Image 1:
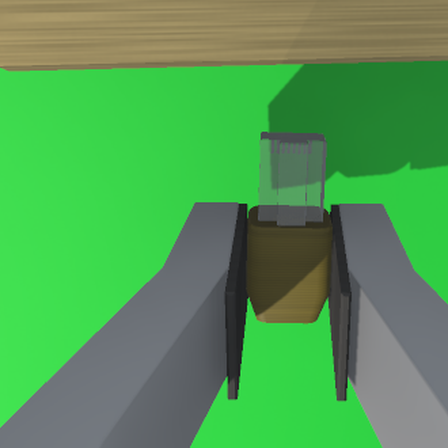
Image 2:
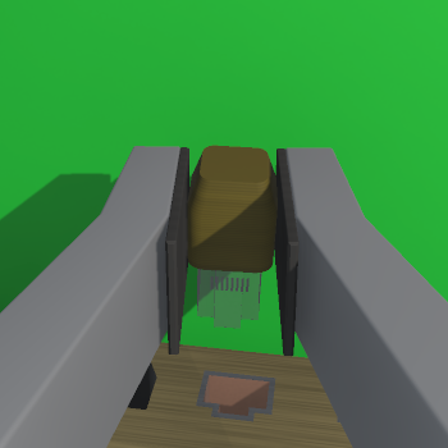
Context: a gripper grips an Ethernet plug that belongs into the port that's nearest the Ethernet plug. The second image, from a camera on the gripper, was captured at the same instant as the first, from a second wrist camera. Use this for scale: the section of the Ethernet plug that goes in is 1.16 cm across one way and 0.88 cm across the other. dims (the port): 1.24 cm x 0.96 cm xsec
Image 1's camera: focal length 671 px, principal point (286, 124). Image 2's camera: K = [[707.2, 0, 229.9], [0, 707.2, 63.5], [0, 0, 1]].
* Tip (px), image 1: (292, 136)
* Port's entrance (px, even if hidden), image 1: (283, 36)
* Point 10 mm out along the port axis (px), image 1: (282, 93)
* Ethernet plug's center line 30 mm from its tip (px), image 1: (286, 292)
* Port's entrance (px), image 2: (236, 391)
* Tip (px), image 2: (228, 305)
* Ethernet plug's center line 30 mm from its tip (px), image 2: (233, 180)
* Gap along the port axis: 18.7 mm
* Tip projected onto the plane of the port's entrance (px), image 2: (227, 385)
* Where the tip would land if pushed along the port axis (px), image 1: (294, 34)
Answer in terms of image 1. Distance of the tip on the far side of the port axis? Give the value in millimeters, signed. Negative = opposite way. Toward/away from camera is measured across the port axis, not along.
1.8
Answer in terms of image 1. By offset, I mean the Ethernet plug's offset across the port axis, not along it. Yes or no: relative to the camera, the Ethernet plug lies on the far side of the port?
Yes
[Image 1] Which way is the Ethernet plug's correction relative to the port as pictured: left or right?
Left
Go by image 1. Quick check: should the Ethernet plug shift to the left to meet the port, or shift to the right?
It should shift to the left.
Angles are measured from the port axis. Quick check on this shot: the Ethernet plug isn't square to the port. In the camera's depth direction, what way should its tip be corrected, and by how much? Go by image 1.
Toward the camera, 11°
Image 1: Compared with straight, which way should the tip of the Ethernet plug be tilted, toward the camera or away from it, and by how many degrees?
Toward the camera, 11°
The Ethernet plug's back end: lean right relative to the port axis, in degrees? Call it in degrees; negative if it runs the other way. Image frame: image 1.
-1
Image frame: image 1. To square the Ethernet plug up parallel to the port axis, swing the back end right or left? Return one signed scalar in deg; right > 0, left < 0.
1
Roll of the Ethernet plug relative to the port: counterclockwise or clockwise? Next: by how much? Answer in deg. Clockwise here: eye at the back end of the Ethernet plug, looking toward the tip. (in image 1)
Counterclockwise, 5°
